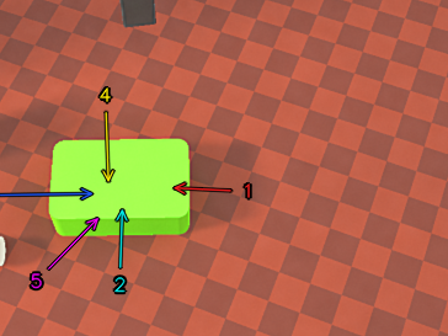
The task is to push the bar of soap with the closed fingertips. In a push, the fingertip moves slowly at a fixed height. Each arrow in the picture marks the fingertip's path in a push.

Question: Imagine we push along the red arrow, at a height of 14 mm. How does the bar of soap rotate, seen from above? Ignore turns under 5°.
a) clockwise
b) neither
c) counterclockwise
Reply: b
